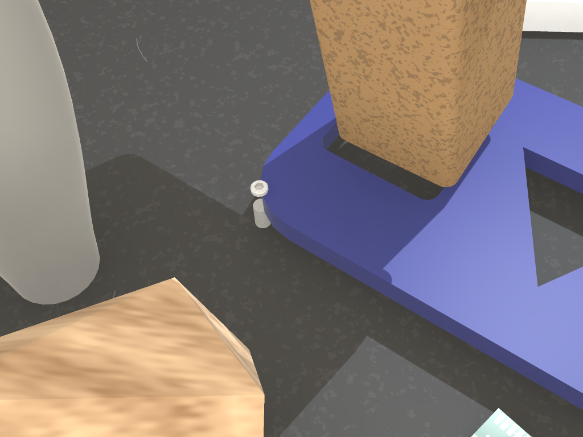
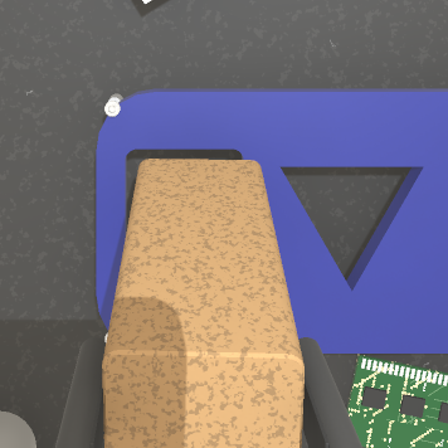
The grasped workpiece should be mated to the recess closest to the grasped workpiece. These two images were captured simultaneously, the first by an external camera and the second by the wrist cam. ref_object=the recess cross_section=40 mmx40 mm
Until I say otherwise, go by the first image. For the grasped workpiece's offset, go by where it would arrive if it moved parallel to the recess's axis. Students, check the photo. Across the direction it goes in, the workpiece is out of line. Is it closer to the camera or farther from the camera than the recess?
Closer
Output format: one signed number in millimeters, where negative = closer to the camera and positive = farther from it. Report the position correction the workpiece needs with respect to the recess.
1
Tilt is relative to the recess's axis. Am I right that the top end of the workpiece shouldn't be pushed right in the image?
No
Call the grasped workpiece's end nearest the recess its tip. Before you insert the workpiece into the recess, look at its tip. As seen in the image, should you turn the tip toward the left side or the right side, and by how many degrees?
The left side, 6 degrees
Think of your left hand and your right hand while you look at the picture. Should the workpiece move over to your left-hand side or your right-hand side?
It should move over to the left-hand side.
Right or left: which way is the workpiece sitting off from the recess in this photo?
right
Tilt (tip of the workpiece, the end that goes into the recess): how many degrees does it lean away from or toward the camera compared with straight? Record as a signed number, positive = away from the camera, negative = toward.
9°
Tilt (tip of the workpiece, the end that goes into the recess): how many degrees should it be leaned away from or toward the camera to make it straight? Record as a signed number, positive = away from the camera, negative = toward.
-9°
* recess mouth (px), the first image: (406, 131)
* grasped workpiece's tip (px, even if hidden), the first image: (425, 113)
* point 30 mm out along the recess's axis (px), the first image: (416, 58)
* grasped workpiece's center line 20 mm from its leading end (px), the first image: (423, 71)
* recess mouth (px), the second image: (184, 208)
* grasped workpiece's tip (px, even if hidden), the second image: (199, 215)
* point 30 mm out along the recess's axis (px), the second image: (186, 241)
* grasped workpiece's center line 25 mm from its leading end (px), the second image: (200, 260)
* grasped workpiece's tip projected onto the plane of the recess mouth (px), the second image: (198, 205)
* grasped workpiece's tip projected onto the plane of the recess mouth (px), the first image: (421, 135)
